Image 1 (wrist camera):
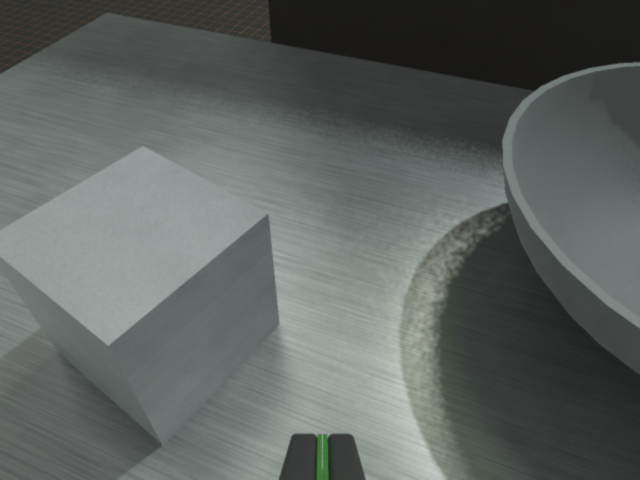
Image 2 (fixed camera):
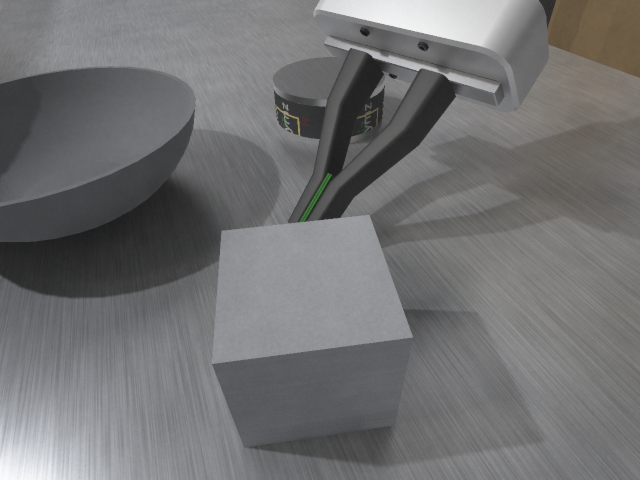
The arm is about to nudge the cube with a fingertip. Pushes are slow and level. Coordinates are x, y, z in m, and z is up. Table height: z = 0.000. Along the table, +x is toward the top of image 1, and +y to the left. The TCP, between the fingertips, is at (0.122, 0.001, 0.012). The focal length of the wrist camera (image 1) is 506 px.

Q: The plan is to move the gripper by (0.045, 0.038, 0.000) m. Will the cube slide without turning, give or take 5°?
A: No

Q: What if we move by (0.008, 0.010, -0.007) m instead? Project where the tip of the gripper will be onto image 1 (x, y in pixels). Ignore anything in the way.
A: (288, 439)

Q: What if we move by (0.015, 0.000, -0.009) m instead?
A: (322, 420)
